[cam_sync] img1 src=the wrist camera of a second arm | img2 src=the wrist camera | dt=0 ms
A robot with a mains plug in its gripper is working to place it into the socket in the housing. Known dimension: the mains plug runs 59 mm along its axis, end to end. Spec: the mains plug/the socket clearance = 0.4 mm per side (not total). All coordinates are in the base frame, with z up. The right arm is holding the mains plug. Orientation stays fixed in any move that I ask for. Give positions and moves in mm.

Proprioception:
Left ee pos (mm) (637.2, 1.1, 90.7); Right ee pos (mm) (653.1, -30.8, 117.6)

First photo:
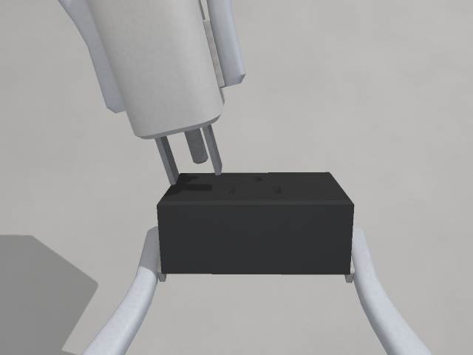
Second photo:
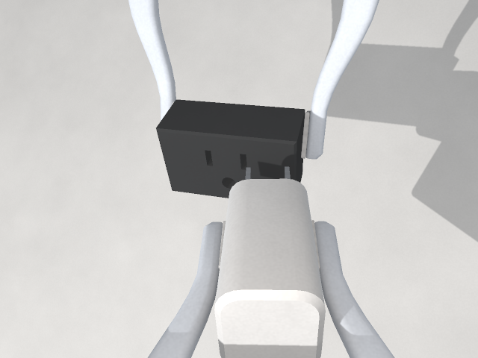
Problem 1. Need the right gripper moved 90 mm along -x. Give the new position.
(563.1, -30.8, 117.6)
